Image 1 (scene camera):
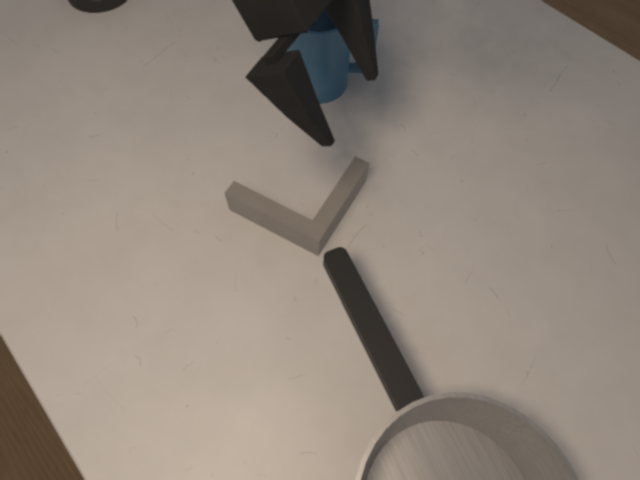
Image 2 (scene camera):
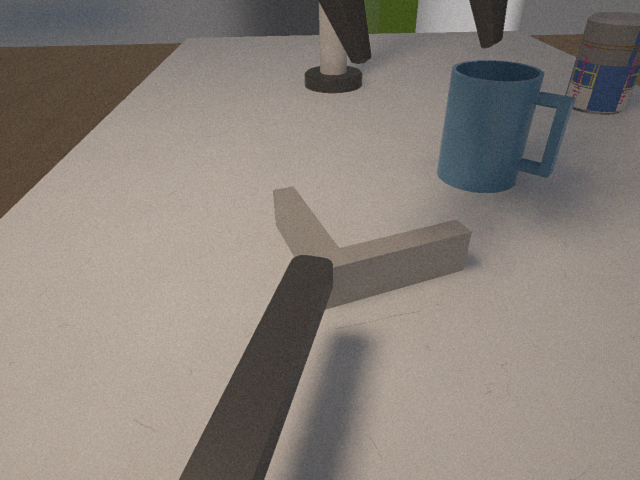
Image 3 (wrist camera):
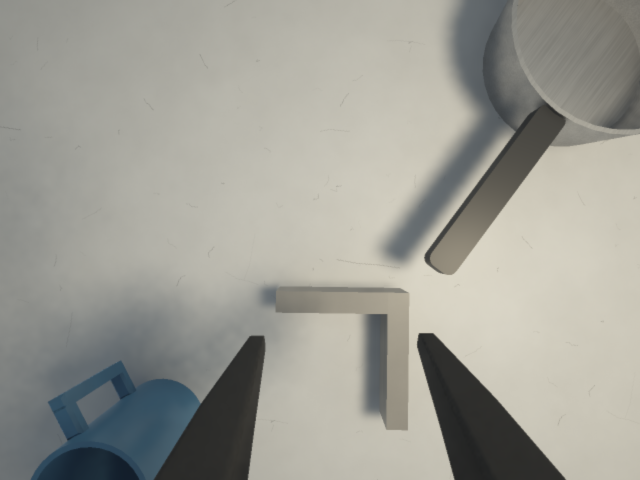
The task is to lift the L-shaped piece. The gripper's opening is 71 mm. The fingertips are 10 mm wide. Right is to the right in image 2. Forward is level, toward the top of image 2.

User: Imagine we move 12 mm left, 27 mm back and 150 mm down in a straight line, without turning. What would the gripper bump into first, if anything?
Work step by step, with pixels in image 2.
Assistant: Path of the gripper's tip: (430, 52) to (391, 308)
Height above the table: 148 mm to -2 mm
After 121 mm, a finger hits the L-shaped piece at (448, 237).
Answer: The L-shaped piece
